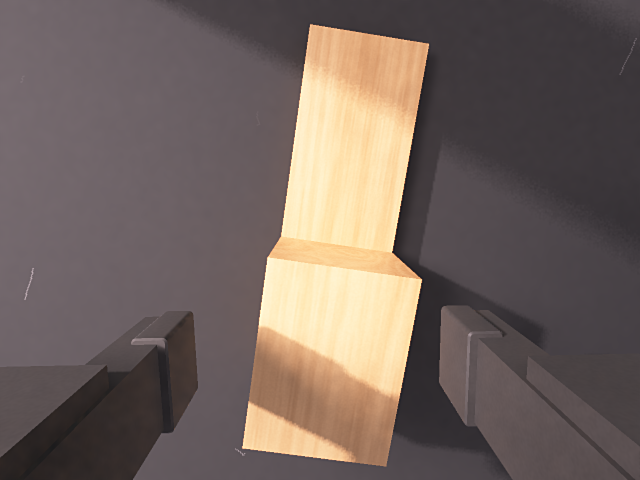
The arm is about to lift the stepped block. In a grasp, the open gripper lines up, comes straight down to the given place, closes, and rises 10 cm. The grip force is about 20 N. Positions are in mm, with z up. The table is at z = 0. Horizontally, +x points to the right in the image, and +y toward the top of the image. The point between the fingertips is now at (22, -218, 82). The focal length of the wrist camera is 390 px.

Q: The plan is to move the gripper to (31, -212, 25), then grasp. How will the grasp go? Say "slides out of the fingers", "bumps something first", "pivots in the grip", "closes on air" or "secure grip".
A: secure grip
